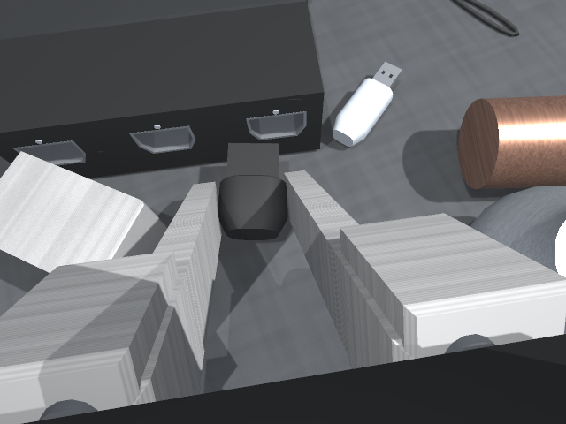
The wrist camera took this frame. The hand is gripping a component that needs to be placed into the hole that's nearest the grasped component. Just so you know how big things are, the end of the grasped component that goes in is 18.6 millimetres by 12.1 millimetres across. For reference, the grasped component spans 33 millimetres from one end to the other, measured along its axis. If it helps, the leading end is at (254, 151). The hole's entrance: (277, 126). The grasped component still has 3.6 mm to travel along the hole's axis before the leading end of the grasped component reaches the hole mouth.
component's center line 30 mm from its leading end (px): (252, 226)
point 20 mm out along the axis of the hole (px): (283, 176)
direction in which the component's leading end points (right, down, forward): [0.00, -0.93, 0.36]
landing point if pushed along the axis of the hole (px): (254, 142)
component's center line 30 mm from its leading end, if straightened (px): (262, 225)
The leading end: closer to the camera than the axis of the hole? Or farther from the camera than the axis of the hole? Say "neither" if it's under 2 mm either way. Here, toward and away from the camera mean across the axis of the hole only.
farther
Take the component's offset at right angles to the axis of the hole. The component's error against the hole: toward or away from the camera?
Away
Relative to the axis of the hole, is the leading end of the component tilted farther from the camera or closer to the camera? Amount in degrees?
closer, 0.7°
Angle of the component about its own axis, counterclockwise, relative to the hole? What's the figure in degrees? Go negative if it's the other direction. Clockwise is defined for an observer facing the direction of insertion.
-3.9
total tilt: 6.6°
